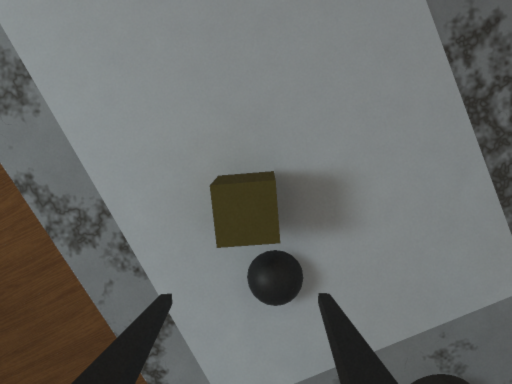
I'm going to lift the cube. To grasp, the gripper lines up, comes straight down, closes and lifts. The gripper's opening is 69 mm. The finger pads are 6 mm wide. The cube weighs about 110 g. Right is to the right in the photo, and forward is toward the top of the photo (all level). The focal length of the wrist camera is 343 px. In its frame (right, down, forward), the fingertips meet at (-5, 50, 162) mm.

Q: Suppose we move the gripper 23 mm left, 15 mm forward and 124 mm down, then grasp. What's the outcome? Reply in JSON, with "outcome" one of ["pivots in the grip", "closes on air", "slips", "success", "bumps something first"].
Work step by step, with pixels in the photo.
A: Open fingertips: (183, 205) and (267, 204)
Their height above the table: 32 mm
Way in: a finger hits the cube at (267, 207).
Answer: {"outcome": "bumps something first"}

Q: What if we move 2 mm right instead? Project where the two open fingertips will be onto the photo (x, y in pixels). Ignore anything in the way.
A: (176, 298) and (323, 297)

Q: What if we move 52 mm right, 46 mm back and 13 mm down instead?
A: (280, 366) and (410, 366)

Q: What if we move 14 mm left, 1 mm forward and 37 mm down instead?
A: (164, 264) and (283, 263)

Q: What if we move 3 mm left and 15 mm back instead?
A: (167, 326) and (310, 326)
